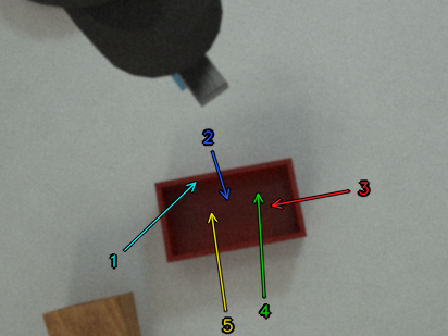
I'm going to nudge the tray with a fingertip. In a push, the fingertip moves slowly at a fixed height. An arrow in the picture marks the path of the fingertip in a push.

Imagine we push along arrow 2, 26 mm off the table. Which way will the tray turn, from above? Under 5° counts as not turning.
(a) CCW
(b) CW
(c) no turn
c

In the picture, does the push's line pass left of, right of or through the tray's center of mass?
Through it

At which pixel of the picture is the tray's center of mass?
[232, 211]

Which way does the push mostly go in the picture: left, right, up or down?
down

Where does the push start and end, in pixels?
From [212, 151] to [227, 198]
